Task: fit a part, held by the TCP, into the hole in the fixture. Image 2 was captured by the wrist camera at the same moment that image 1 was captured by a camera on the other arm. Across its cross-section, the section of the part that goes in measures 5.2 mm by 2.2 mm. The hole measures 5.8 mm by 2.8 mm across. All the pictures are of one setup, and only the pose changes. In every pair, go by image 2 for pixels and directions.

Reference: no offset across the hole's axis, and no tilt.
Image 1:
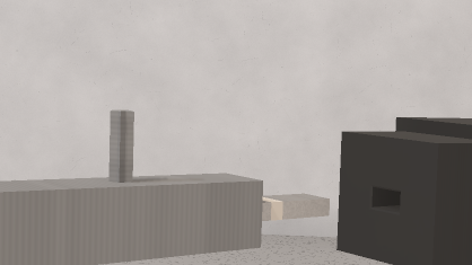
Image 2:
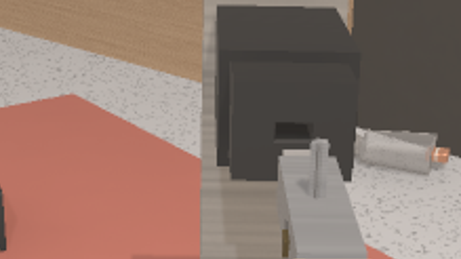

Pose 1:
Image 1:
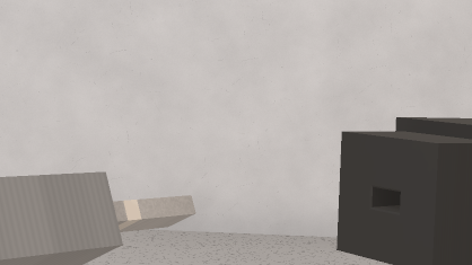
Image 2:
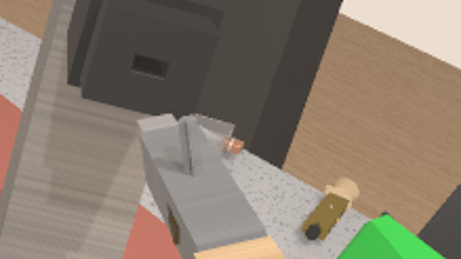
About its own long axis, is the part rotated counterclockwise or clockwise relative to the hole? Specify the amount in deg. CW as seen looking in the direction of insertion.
Counterclockwise, 24.1 degrees

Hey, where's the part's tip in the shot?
[154, 122]
